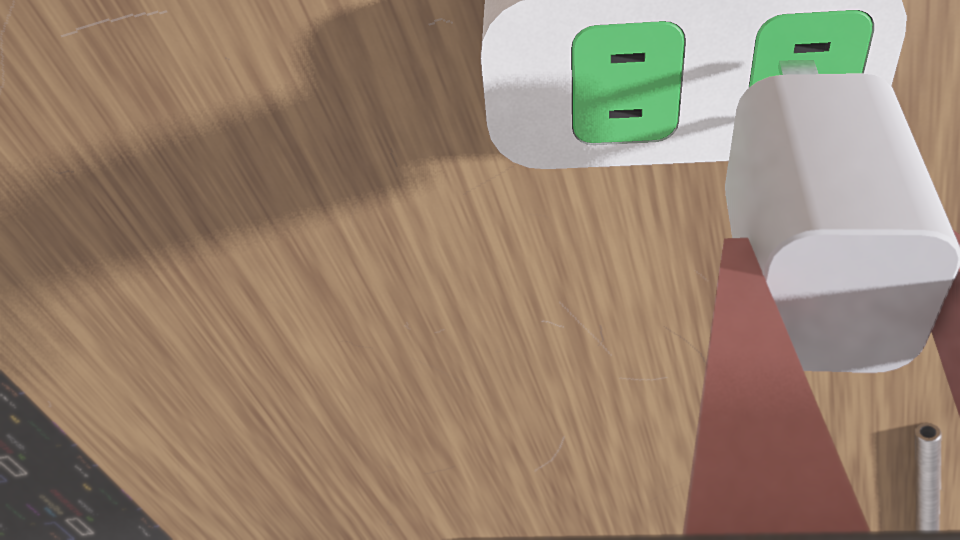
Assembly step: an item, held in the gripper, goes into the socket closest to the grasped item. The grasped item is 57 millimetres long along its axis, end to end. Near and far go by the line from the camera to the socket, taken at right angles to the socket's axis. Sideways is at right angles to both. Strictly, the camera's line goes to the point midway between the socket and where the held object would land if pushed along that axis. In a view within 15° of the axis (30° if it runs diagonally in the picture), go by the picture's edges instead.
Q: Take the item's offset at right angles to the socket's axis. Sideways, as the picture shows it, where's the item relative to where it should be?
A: Too far left
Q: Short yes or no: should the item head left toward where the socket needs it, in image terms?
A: No
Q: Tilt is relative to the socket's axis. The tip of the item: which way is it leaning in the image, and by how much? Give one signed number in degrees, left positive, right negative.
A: -5°
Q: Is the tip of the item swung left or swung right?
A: It's swung right.
